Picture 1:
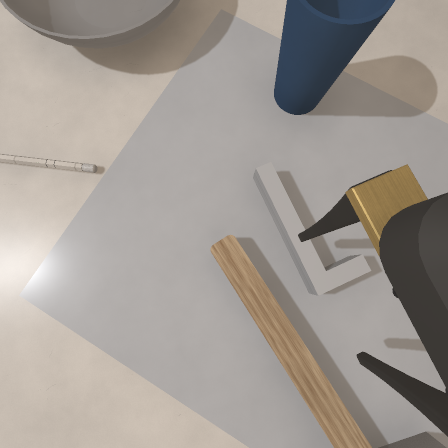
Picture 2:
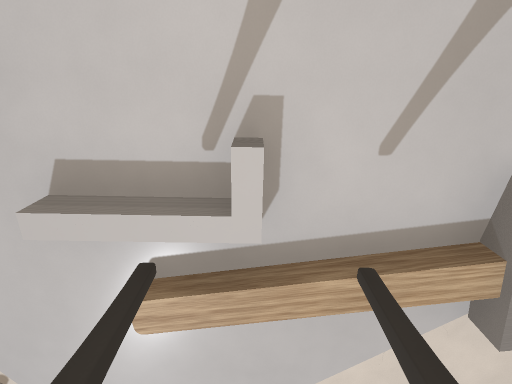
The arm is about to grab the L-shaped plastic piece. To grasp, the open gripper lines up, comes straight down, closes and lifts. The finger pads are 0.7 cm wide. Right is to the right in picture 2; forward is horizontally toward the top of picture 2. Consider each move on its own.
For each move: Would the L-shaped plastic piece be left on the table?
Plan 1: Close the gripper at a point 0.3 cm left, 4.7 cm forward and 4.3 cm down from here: No
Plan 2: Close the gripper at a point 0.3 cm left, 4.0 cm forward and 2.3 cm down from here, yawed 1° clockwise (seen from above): Yes
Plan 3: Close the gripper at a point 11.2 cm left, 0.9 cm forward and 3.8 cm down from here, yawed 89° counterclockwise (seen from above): No
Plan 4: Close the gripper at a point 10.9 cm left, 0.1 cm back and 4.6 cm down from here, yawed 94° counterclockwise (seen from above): No
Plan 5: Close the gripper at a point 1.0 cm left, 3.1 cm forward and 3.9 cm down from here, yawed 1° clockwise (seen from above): No
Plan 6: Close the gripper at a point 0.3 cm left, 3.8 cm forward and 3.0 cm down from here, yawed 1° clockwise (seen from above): No
